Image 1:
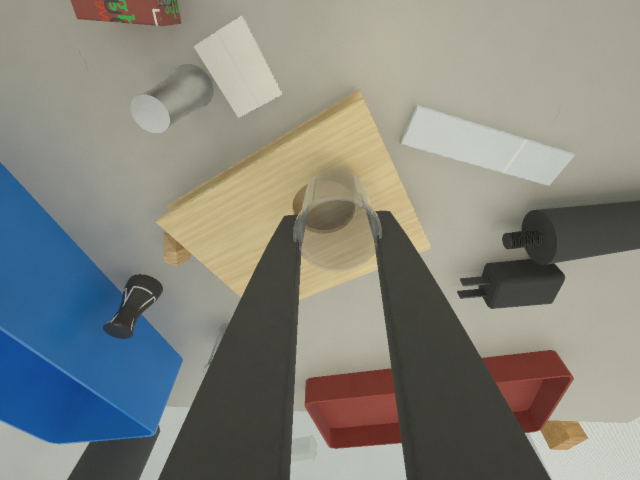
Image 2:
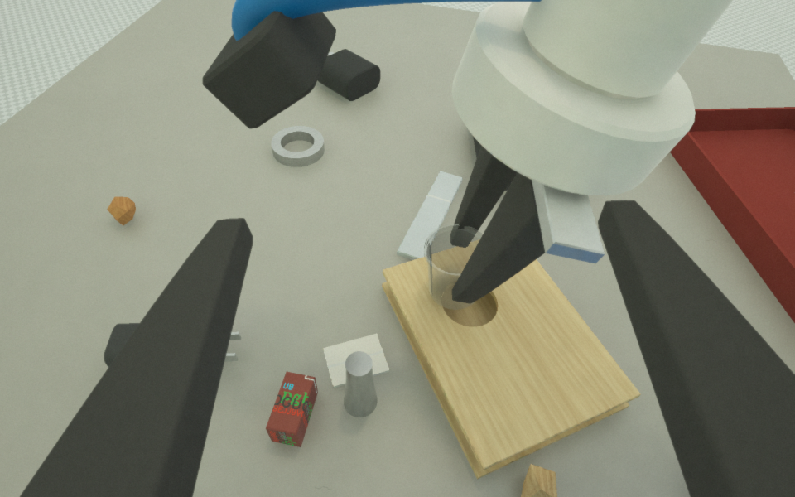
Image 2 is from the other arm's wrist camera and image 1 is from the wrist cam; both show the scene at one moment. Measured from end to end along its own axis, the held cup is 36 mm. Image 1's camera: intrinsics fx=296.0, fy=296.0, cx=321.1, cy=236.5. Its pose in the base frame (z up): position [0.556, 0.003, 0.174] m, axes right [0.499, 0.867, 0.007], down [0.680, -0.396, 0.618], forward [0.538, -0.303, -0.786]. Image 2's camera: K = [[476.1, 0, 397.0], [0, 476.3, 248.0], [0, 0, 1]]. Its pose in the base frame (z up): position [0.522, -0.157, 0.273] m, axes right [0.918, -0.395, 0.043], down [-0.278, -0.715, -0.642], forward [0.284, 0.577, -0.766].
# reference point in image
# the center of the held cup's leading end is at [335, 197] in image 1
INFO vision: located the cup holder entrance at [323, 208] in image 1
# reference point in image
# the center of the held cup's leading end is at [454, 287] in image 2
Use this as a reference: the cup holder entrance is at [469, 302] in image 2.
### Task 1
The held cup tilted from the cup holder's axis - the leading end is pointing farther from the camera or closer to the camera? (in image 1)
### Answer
Farther

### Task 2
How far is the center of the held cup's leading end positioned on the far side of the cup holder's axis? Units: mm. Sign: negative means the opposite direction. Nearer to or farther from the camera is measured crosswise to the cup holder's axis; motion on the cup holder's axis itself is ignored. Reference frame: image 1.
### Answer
-9.2

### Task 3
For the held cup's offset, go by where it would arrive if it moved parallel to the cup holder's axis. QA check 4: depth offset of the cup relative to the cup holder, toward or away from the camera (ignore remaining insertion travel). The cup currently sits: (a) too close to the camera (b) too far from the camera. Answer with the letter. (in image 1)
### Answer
a
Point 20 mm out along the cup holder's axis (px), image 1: [324, 232]
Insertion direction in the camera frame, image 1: [-0.01, -0.62, 0.79]
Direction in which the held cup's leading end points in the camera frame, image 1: [0.02, -0.54, 0.84]
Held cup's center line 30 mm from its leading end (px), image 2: [456, 255]
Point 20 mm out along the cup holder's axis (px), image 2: [475, 281]
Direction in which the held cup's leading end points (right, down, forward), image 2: [0.06, 0.63, 0.78]
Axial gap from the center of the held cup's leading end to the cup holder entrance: 4.5 mm
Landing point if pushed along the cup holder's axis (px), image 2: [453, 292]
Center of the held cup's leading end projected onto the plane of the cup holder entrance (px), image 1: [335, 192]
